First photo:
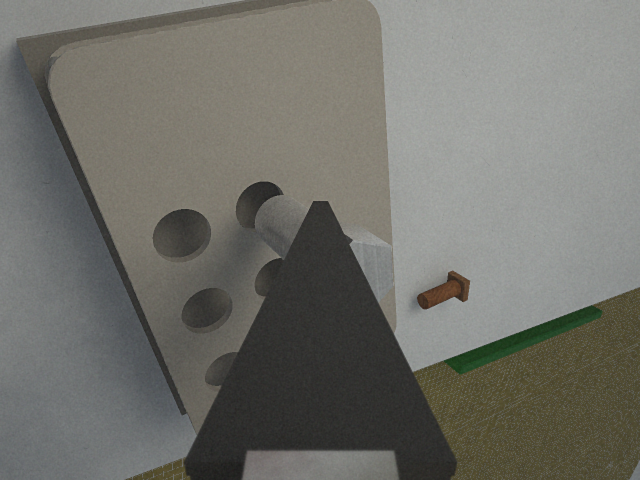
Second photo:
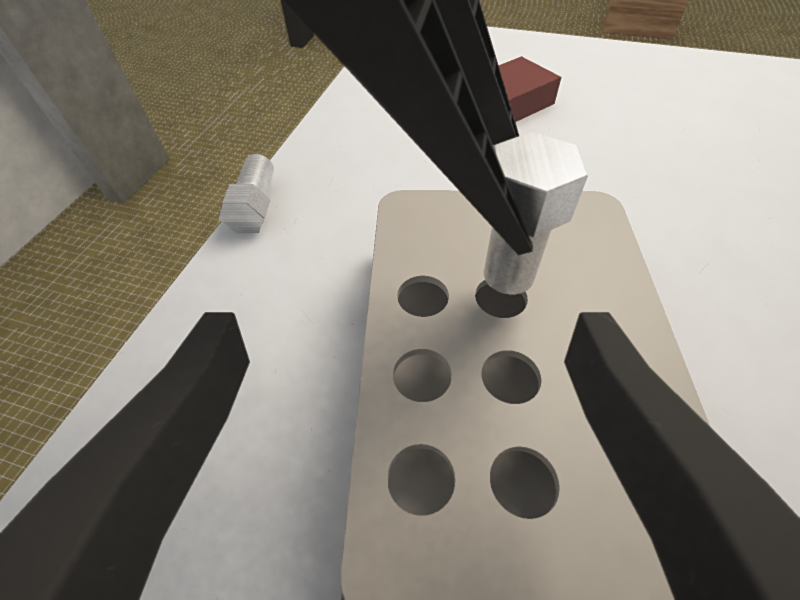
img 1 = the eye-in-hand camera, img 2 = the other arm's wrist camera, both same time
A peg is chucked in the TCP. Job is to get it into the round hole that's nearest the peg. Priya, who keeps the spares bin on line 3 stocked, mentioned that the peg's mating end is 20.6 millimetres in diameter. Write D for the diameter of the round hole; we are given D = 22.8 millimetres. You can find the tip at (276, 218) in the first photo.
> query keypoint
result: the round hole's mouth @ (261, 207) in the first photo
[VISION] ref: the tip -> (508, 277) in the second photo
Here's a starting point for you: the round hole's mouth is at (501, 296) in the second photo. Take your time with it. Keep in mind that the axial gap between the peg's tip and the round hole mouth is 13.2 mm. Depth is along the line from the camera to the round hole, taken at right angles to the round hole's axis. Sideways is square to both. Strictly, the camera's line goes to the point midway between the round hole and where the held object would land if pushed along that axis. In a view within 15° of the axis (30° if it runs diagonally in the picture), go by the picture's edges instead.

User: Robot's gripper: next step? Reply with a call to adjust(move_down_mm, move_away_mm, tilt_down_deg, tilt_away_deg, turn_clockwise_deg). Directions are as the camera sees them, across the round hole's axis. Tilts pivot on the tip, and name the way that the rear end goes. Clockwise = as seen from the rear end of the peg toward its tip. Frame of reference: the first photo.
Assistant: adjust(0.5, -0.5, 0, 0, 0)
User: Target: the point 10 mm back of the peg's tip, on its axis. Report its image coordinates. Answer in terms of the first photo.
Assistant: (287, 227)
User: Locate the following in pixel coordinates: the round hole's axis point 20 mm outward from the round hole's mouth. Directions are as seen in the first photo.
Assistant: (282, 224)
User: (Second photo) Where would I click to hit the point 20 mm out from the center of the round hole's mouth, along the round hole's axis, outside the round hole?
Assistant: (509, 266)
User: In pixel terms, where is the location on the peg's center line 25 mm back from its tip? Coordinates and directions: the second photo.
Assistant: (519, 233)
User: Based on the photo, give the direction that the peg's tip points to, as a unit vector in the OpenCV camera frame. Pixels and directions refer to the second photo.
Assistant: [0.02, 0.60, 0.80]
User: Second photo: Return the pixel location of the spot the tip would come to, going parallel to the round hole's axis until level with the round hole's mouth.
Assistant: (502, 296)
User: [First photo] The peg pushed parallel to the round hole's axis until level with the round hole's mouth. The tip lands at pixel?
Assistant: (262, 207)
